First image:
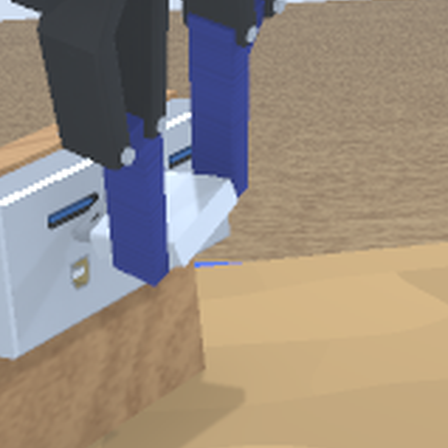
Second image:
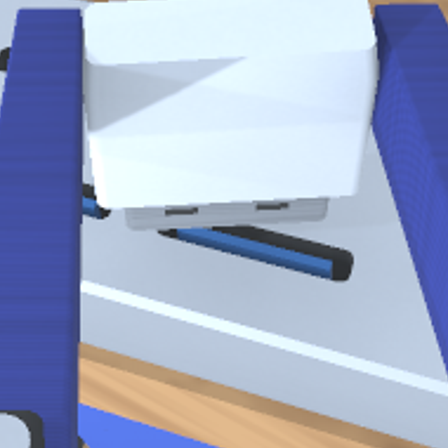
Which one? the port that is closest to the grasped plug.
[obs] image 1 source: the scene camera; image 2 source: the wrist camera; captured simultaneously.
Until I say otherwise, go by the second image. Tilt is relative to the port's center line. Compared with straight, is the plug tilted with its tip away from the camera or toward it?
It's tilted with its tip away from the camera.
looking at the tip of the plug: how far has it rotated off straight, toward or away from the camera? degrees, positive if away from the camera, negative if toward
+2.1°
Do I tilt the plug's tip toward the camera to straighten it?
Yes.
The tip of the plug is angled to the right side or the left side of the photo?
It is angled to the left side.
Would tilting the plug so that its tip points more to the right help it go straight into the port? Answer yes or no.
yes
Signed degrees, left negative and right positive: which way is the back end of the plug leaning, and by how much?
+3.8°
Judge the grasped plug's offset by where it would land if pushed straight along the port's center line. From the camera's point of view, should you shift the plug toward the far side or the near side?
The near side
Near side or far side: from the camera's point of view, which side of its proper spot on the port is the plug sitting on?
Far side
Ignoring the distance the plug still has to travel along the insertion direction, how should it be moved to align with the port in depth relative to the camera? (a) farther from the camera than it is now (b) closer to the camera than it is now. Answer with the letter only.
b
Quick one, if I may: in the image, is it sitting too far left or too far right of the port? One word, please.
left
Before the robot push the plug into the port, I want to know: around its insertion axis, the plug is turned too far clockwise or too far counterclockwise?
Too far counterclockwise
